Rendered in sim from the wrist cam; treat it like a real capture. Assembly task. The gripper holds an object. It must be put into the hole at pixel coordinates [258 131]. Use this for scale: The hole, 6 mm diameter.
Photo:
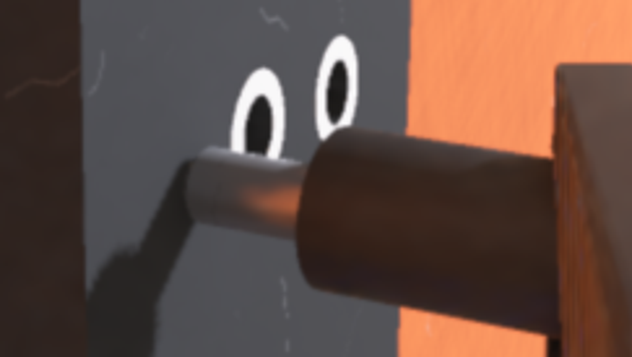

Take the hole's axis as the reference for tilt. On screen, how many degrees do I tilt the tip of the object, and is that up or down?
2°, down

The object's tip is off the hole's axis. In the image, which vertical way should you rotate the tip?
Down

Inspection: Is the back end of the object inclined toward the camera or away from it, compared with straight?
The back end is inclined 5° toward the camera.

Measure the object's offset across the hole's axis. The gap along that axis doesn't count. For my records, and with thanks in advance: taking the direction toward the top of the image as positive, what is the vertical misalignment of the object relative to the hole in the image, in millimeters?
-4.4 mm

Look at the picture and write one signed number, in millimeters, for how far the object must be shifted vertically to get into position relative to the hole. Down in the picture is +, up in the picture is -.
-4.4 mm

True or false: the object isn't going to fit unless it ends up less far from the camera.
False
